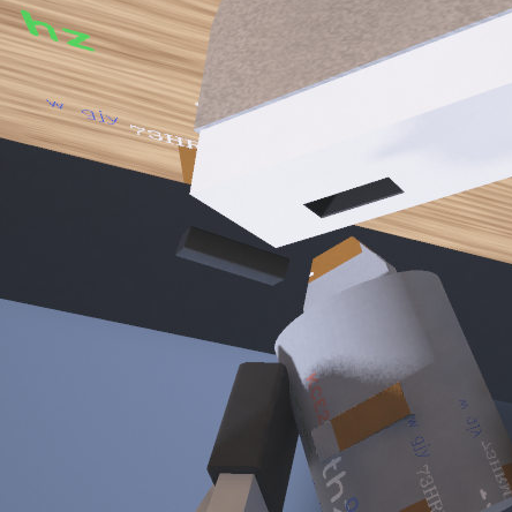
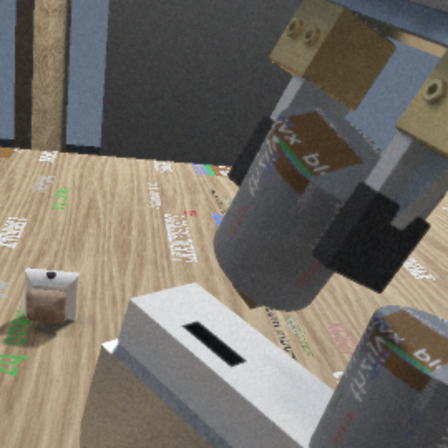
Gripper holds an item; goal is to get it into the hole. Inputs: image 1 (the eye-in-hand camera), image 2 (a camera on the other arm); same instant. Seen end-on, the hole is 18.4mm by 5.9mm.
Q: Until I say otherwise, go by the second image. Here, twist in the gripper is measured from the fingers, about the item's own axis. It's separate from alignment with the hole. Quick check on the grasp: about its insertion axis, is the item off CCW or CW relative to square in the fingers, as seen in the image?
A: CCW

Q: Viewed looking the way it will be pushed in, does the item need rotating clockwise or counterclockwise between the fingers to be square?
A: clockwise

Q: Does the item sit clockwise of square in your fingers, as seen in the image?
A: No

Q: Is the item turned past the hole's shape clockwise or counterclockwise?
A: clockwise

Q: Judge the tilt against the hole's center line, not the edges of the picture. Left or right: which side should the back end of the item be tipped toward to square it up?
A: Left

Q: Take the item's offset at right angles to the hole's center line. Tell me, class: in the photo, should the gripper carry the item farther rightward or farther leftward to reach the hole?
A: It should carry it farther leftward.

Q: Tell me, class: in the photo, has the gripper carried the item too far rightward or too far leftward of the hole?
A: It has carried it too far rightward.

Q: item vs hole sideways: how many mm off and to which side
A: 3.0 mm, right

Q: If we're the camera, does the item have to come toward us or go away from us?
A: toward us

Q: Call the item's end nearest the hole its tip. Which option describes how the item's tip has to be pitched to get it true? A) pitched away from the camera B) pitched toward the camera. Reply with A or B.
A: B

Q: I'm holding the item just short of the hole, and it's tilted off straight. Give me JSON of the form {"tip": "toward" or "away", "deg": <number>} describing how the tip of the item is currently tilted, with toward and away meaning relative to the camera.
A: {"tip": "away", "deg": 17}
